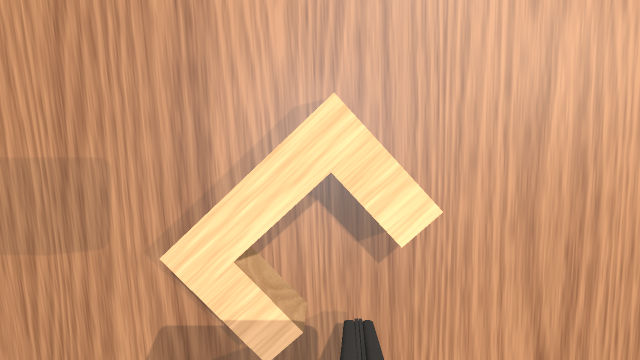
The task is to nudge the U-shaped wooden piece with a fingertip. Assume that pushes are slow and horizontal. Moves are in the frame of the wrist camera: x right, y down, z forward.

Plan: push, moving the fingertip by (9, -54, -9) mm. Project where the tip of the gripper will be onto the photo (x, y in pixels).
(386, 190)

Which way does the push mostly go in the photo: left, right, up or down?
up

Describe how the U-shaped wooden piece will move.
It slides, and turns counterclockwise by about 20° (seen from above).

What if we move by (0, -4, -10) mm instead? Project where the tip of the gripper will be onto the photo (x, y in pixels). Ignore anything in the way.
(359, 336)

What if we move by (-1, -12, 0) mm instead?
(355, 303)
